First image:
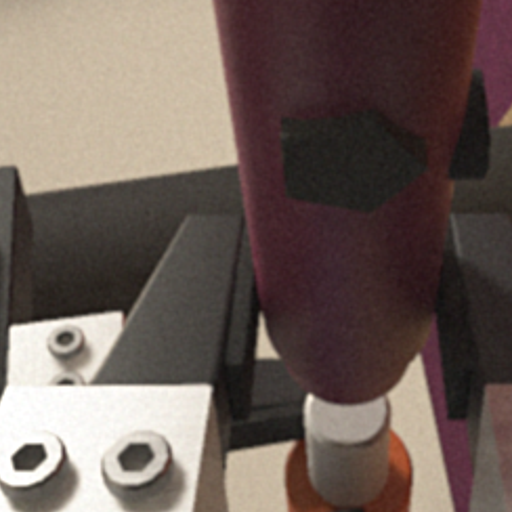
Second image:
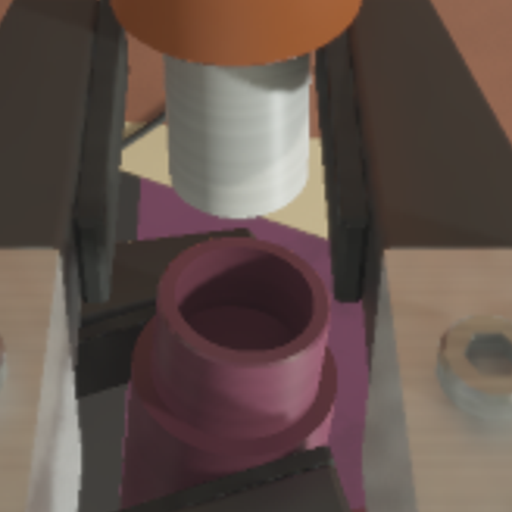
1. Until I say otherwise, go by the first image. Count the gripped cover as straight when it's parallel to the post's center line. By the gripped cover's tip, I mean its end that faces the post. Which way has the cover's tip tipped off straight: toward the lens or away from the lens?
Away from the lens, by 6°.
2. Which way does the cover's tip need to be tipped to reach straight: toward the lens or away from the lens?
Toward the lens, by 6°.
